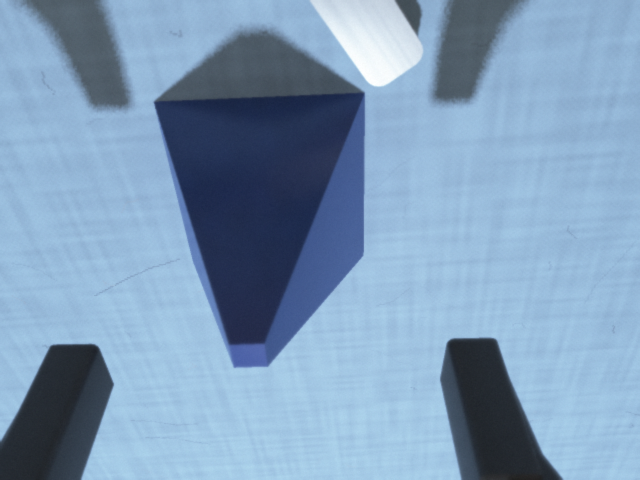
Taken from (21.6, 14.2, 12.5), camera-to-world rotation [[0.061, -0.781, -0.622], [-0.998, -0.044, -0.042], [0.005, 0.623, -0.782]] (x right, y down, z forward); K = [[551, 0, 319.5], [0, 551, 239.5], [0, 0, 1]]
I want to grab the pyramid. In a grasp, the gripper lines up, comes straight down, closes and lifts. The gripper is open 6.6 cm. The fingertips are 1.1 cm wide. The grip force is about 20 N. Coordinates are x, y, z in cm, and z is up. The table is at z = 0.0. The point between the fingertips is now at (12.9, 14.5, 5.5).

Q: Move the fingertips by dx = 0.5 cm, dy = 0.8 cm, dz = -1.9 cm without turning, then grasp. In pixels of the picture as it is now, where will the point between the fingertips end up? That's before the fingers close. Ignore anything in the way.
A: (244, 278)

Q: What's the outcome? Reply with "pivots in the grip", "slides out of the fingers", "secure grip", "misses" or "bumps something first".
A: secure grip

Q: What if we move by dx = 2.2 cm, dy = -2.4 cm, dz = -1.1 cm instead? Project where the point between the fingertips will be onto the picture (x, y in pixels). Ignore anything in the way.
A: (408, 247)

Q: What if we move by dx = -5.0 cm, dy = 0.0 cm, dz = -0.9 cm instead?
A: (275, 454)

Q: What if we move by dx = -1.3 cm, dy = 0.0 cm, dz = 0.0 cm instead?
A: (274, 401)

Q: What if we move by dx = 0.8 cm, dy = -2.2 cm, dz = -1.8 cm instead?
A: (381, 273)
